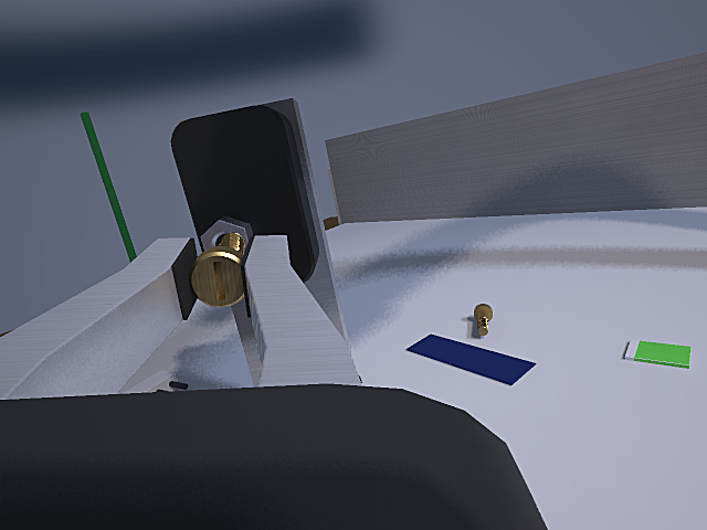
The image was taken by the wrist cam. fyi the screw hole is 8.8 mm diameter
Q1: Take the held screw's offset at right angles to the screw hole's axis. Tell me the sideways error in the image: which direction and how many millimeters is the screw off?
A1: Right, 9.7 mm
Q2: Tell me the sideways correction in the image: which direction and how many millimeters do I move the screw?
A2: Left, 9.7 mm
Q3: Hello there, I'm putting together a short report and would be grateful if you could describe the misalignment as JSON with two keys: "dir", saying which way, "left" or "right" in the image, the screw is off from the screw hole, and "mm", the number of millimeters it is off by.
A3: {"dir": "right", "mm": 9.7}
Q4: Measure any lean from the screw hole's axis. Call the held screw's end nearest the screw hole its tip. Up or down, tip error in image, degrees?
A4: Up 2.7°
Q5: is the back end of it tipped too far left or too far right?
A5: right
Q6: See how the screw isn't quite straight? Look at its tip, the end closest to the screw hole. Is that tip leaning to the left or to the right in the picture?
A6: Left
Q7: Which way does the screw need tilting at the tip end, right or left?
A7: Right
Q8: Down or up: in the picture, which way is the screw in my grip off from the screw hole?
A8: up
